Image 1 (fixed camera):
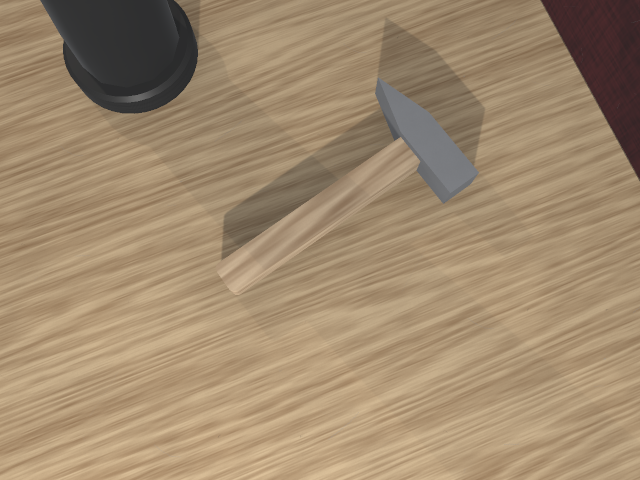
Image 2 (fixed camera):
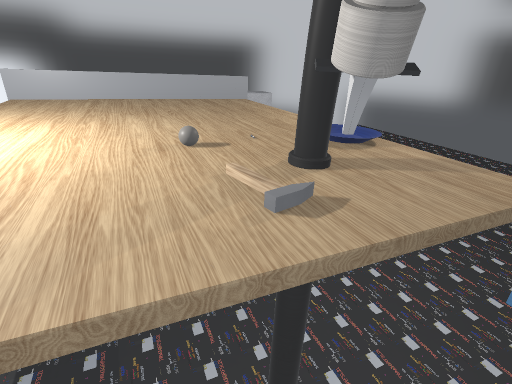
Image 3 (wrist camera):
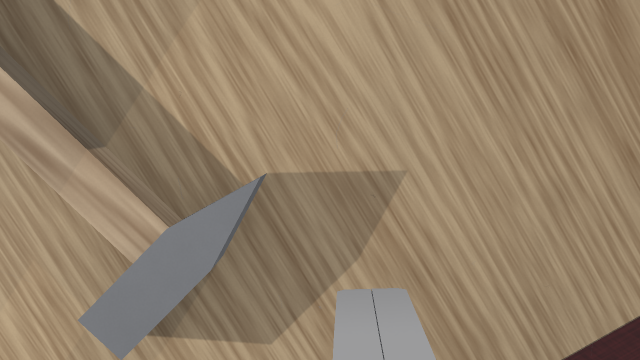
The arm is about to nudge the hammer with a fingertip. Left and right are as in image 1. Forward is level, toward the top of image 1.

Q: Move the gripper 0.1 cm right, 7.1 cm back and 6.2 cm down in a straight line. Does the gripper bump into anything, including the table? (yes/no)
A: no
